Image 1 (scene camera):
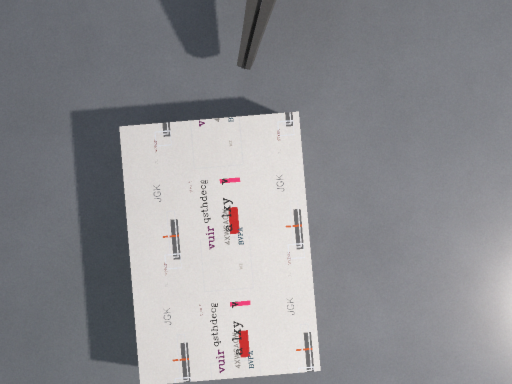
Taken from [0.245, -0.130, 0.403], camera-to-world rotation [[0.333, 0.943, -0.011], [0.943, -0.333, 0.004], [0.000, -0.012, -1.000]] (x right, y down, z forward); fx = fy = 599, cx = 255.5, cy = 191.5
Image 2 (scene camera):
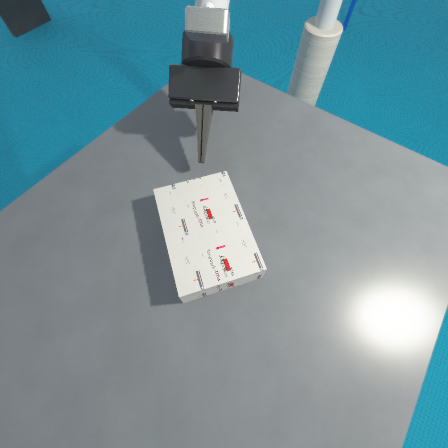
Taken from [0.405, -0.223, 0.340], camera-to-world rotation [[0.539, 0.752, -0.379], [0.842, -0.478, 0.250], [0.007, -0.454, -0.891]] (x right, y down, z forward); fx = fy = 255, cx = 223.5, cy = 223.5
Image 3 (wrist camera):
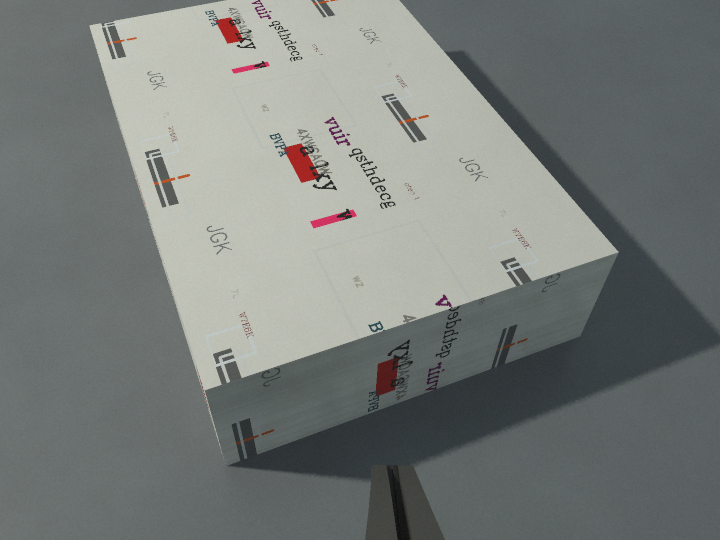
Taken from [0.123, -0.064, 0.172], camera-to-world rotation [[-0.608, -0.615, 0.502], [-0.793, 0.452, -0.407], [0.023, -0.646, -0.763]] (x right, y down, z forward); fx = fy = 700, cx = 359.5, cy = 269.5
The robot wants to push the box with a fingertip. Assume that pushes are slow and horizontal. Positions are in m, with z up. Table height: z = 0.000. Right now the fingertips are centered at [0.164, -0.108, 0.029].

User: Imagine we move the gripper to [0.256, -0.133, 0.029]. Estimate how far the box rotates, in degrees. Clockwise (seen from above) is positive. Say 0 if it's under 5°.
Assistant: 16
